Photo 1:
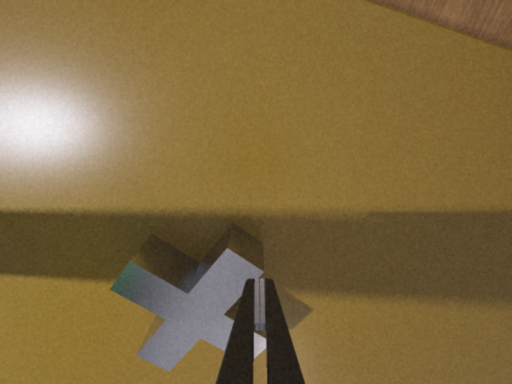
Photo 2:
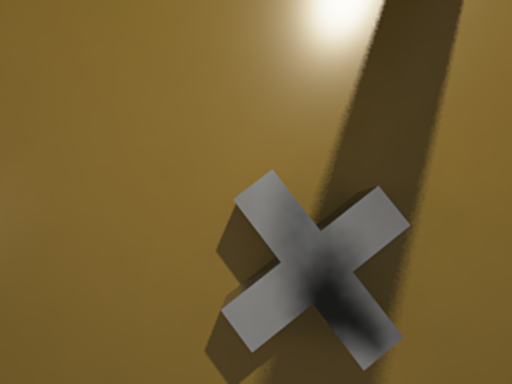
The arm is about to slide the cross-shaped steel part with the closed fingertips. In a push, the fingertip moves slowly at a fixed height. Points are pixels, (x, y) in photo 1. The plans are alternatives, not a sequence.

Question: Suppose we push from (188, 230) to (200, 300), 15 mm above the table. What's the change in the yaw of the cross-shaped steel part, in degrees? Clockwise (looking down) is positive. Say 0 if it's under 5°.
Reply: 0

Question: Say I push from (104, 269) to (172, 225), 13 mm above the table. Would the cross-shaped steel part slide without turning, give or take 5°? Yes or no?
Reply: No

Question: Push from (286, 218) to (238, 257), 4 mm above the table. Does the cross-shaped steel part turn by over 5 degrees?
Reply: No.

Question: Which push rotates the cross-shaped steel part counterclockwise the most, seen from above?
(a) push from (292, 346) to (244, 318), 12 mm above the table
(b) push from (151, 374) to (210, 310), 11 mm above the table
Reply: (b)

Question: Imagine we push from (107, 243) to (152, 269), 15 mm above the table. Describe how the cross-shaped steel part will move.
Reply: It slides along with almost no turn.

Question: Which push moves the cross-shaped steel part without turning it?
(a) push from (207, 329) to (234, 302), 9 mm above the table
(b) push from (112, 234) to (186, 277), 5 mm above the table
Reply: (b)

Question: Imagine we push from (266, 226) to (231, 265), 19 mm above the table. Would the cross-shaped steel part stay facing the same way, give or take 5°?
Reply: Yes
